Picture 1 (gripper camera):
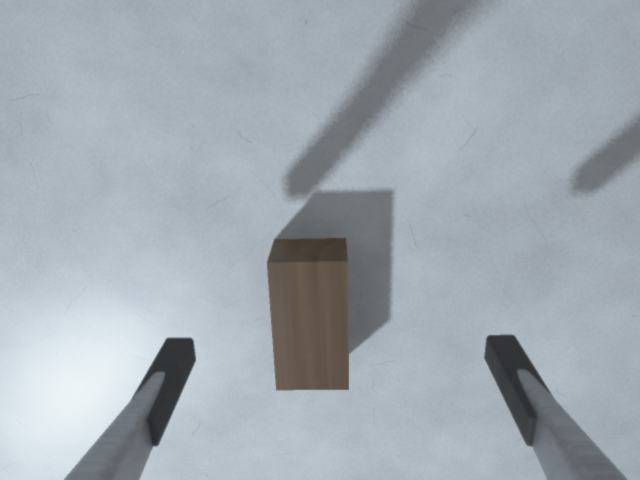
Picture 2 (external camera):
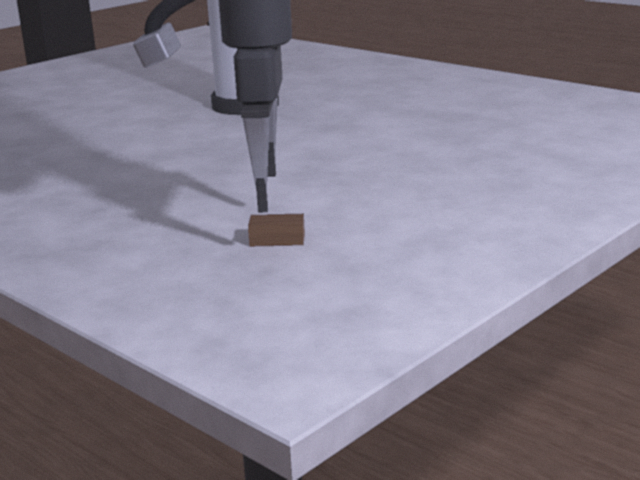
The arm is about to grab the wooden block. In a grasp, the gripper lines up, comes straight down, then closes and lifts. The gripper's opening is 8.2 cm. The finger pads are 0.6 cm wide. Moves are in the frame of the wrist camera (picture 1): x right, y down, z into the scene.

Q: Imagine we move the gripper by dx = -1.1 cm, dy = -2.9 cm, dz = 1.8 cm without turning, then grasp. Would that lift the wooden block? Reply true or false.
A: false

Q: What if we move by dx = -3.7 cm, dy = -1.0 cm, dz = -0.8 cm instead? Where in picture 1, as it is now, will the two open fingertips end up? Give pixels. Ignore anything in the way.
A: (50, 317) and (355, 314)

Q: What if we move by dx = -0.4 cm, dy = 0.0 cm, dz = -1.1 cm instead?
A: (169, 358) and (483, 356)

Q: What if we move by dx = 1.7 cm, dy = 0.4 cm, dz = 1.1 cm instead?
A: (259, 353) and (529, 351)
